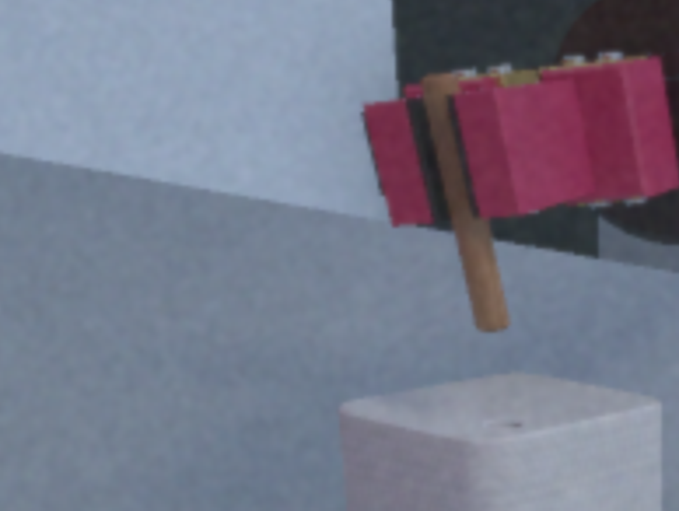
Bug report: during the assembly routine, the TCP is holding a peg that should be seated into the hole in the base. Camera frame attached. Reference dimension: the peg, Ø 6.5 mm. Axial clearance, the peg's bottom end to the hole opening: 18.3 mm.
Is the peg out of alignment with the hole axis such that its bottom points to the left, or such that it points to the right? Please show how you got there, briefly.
Bottom at (494, 330)
30 mm back along its center line: (458, 167)
If it were straight, that would be at (486, 166)
The difference has a component of 28.5 px to the left
At about 5.69 px/mm, that's 28.5 / 5.69 = 5.0 mm
Its upper end leans asin(5.0 / 30) = 10° that way, so its bottom points to the right
Answer: right
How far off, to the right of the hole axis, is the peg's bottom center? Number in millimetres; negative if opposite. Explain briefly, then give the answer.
Bottom at (494, 330), hole at (503, 423)
Gap along the axis ≈ 18.3 mm
Pushed straight in, it lands at (498, 424)
Its miss has a component of 5.3 px to the left
Scale that way ≈ 5.31 px/mm
Offset = 5.3 / 5.31 = 1.0 mm
Answer: -1.0
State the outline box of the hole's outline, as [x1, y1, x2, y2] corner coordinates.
[485, 419, 521, 427]
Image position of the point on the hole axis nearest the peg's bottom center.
(499, 329)
